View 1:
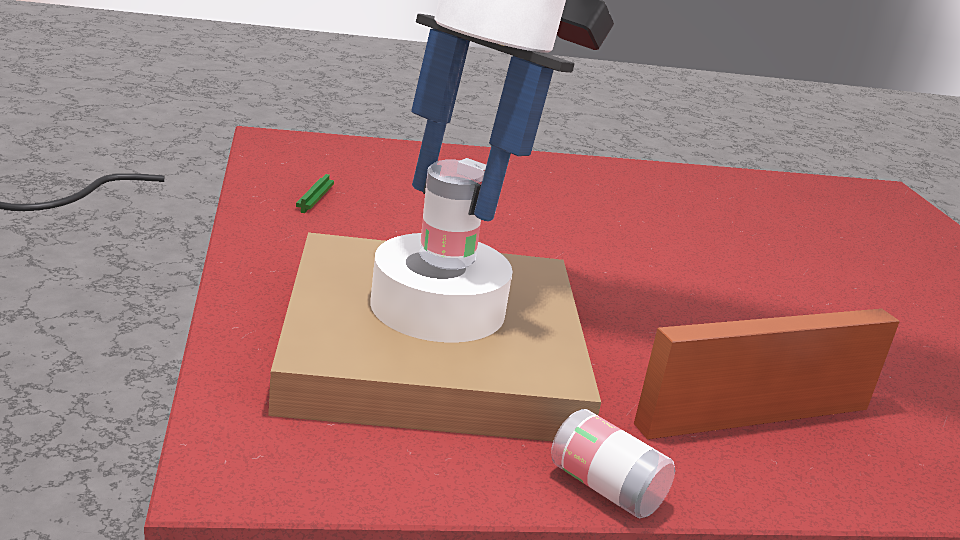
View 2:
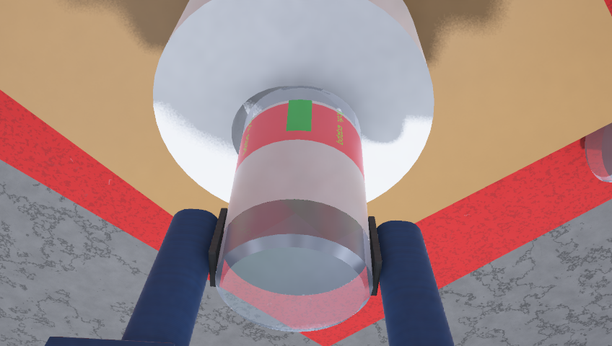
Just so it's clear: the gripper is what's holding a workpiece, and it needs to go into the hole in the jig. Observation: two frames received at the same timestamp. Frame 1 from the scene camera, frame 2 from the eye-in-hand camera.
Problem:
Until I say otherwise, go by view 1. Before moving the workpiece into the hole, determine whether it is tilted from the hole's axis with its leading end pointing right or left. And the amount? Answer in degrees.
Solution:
1° right
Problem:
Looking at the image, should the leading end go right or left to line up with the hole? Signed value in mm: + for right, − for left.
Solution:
-7.0
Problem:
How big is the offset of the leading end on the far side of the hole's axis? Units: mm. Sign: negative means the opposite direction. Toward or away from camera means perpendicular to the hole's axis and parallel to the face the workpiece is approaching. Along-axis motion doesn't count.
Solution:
2.6
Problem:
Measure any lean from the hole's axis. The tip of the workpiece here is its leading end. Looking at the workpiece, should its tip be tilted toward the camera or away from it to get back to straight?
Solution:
toward
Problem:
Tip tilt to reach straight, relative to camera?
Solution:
2° toward the camera.
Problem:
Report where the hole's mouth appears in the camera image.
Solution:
(435, 264)
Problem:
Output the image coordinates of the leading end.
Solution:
(447, 257)
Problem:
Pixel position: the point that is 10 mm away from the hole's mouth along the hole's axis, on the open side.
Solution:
(437, 251)
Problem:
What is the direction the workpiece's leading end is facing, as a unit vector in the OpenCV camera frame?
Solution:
[-0.11, 0.88, 0.47]
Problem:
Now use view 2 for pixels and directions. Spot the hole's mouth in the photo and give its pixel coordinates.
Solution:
(290, 137)
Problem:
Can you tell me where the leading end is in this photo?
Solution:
(302, 131)
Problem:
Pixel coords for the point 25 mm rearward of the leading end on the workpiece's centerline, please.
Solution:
(299, 184)
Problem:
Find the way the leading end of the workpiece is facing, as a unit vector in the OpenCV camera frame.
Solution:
[0.03, -0.67, 0.74]
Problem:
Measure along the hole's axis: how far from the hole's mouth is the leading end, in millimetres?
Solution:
5.1 mm
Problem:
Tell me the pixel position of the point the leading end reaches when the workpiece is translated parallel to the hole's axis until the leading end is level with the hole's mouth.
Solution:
(302, 122)
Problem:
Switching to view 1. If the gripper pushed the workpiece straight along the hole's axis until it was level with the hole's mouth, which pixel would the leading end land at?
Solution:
(446, 264)
